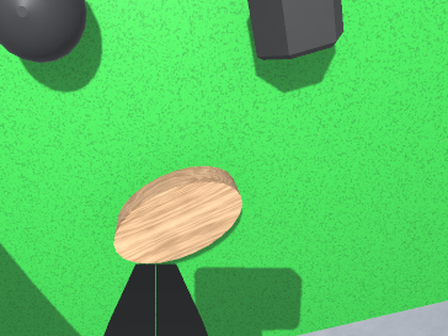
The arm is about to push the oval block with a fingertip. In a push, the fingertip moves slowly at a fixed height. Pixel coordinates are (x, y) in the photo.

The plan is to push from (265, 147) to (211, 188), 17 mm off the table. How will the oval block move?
It slides along with almost no turn.
